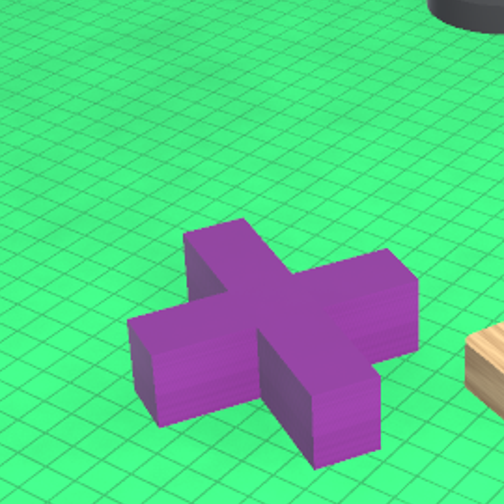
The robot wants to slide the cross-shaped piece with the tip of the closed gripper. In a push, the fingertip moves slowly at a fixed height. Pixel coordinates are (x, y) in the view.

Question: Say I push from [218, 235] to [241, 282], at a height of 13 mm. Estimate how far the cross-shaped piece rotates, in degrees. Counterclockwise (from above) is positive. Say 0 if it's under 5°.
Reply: 0
